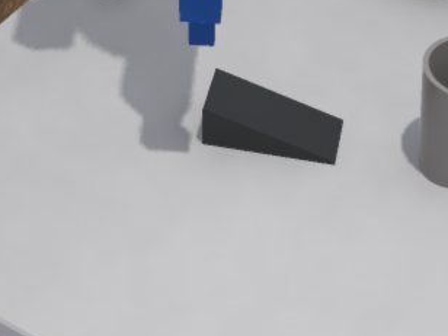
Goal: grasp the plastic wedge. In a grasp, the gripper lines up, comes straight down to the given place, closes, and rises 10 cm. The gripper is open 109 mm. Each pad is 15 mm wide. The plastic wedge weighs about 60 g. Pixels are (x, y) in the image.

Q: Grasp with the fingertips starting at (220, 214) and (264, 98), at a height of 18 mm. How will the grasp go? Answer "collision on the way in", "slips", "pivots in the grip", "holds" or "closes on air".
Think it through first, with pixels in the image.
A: Way in: a finger hits the plastic wedge at (255, 90).
Answer: collision on the way in
